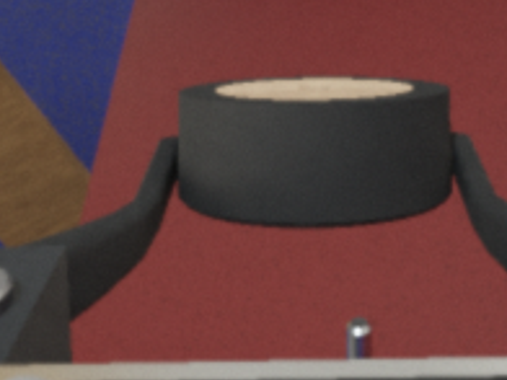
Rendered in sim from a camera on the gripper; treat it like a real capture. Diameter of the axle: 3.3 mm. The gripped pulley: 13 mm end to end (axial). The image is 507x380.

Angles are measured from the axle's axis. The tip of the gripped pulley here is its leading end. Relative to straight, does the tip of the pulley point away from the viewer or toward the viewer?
toward
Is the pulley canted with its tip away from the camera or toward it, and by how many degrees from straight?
Tip toward the camera, 15.1°
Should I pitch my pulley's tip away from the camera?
Yes.
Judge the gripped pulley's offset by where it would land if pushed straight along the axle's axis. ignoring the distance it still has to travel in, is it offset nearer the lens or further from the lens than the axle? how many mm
further from the lens, 3.2 mm
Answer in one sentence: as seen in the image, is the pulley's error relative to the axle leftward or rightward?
Its error is leftward.
